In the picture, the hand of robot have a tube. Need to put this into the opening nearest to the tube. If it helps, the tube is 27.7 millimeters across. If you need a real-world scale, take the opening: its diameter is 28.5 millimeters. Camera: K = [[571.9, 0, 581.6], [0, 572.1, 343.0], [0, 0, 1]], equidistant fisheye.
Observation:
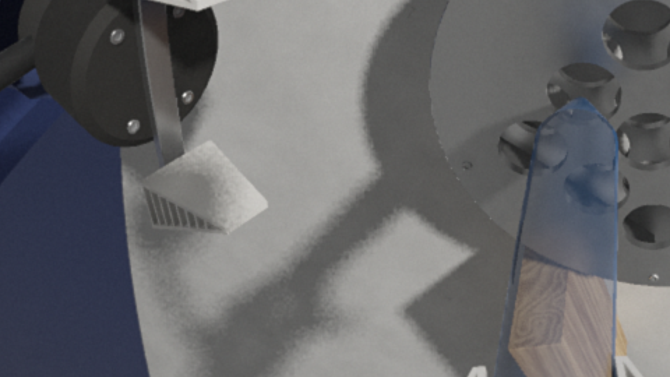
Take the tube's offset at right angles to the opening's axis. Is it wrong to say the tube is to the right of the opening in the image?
Yes
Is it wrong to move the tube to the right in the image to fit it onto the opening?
No
